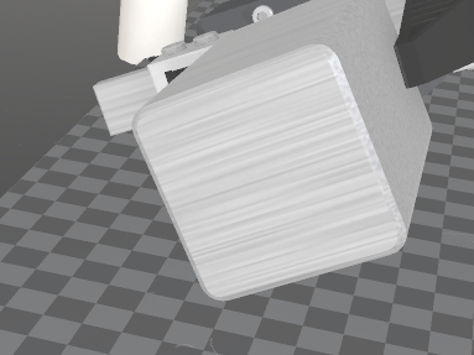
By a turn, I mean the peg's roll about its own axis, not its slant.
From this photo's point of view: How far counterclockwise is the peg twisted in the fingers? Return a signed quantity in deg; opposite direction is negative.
4
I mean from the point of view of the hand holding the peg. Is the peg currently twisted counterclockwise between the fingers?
No
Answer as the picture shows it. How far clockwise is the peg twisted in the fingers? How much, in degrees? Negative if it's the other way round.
-4
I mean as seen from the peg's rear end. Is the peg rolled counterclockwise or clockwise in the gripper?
Clockwise
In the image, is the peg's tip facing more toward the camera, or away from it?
Toward
